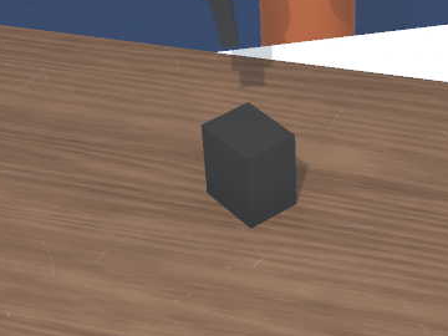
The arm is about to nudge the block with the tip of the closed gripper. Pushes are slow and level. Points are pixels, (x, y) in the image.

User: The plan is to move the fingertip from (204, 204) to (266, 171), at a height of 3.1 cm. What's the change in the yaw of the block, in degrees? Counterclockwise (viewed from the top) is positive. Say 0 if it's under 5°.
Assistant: 39
